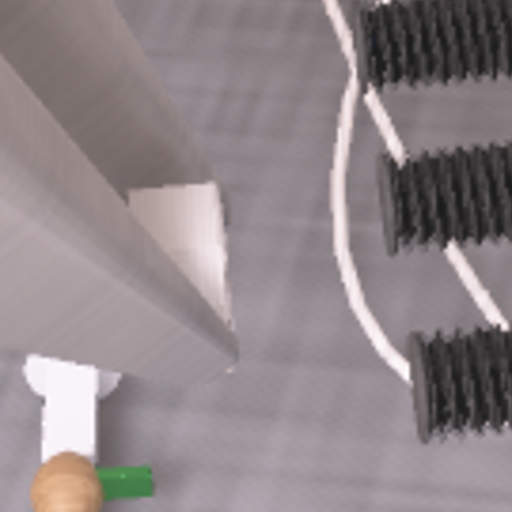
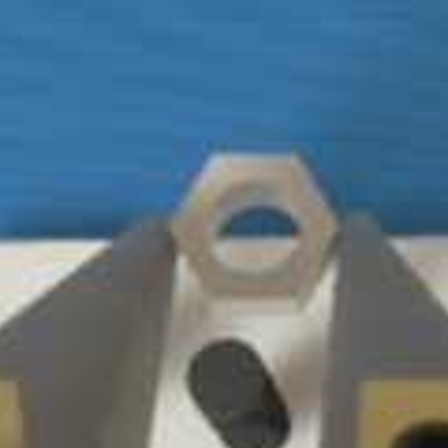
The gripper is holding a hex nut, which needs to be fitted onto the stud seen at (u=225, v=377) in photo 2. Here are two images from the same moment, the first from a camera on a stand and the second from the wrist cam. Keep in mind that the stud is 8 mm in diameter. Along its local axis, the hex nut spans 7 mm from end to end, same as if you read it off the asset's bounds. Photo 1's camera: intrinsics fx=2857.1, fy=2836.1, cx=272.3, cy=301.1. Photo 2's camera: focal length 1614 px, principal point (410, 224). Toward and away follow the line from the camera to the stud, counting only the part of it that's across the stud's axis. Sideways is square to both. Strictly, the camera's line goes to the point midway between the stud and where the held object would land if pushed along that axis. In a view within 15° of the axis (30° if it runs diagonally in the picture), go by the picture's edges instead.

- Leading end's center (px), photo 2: (260, 248)
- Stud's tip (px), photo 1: (382, 205)
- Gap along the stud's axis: 11.9 mm
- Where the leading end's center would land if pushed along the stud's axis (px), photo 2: (274, 285)
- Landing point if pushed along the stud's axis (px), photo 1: (382, 260)
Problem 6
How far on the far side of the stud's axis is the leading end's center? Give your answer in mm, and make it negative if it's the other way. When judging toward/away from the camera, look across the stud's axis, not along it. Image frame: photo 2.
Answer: 6.0
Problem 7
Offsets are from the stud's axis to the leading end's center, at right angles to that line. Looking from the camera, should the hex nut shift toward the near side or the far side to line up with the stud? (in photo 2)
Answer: Near side
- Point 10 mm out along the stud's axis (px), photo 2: (209, 352)
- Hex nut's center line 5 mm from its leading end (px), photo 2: (255, 232)
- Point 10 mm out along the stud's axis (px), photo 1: (245, 220)
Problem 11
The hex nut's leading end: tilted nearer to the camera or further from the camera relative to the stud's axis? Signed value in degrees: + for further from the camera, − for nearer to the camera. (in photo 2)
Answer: 1
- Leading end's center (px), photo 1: (226, 277)
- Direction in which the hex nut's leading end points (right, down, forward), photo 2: [0.00, 0.31, 0.95]
